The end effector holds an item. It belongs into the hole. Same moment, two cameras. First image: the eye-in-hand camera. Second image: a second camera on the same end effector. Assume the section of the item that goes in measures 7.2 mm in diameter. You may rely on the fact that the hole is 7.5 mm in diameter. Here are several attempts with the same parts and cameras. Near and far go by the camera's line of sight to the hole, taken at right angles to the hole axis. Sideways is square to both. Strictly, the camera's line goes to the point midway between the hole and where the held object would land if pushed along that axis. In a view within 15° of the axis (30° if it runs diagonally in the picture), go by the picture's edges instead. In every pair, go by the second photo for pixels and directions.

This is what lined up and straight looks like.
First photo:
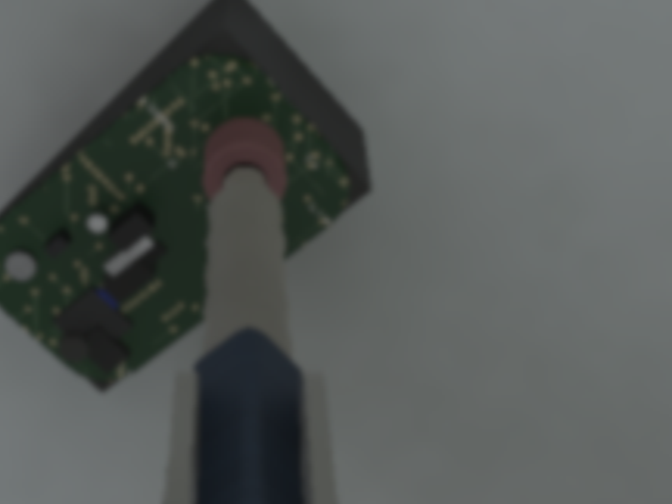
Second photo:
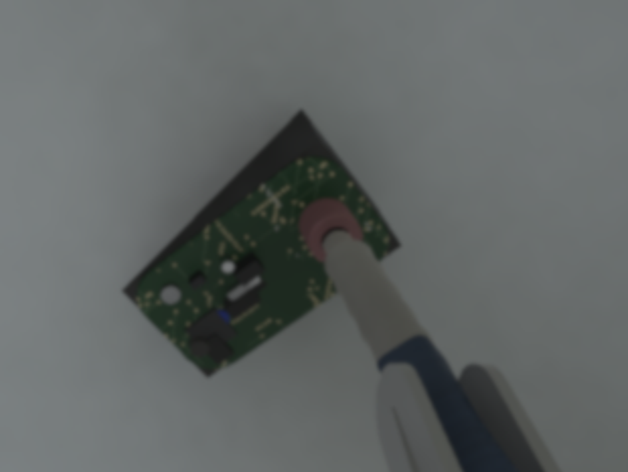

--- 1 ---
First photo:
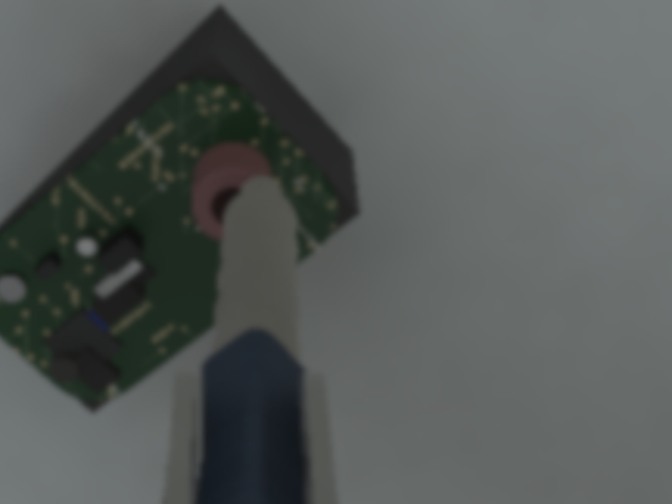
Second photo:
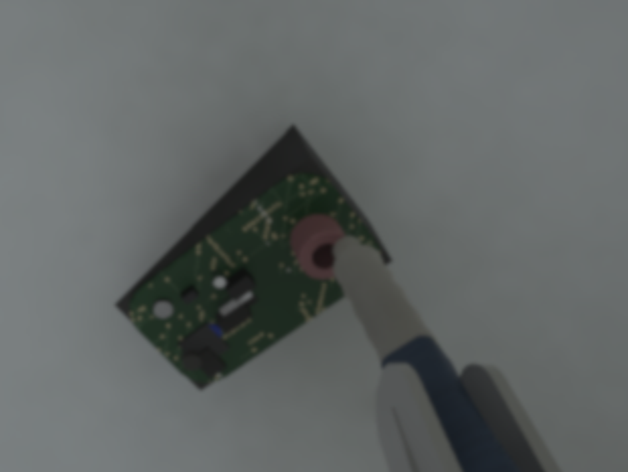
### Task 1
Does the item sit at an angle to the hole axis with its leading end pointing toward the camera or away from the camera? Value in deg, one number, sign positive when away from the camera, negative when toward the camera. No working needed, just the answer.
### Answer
2
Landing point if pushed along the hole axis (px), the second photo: [346, 247]
